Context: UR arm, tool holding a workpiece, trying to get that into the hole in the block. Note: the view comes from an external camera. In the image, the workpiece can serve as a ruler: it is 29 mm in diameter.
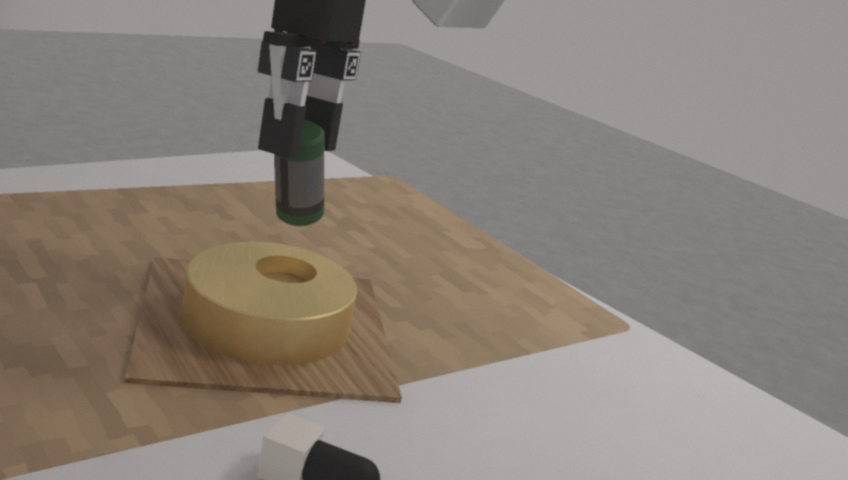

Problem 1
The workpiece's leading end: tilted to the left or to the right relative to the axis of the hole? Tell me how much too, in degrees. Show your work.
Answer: Leading end at (300, 214)
30 mm back along its center line: (299, 172)
If it were straight, that would be at (307, 167)
The difference has a component of 7.2 px to the left
At about 1.72 px/mm, that's 7.2 / 1.72 = 4.2 mm
Its top leans asin(4.2 / 30) = 8° that way, so its leading end points to the right
=> 8° right
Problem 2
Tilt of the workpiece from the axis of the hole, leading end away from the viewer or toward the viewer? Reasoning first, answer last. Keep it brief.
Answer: If it were straight, the workpiece would be seen about 68° from end-on
It's seen about 54° from end-on
Its top leans 68 - 54 = 14° toward the viewer, so its leading end points away from the viewer
=> away
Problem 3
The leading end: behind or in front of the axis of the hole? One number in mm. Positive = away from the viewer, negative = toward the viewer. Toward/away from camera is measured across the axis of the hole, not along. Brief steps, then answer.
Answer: Leading end at (300, 214), hole at (286, 269)
Gap along the axis ≈ 30.9 mm
Pushed straight in, it lands at (292, 259)
Its miss has a component of 10.0 px away from the viewer
Scale that way ≈ 0.69 px/mm
Offset = 10.0 / 0.69 = 14.5 mm
=> 14.5
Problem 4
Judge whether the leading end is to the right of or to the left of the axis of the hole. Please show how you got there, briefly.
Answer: Leading end at (300, 214), hole at (286, 269)
Gap along the axis ≈ 30.9 mm
Pushed straight in, it lands at (292, 259)
Its miss has a component of 5.1 px to the right
Scale that way ≈ 1.65 px/mm
Offset = 5.1 / 1.65 = 3.1 mm
=> right
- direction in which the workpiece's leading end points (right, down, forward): [-0.07, 0.79, 0.60]
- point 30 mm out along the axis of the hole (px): (293, 223)
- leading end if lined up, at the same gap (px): (293, 222)
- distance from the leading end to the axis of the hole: 14.7 mm
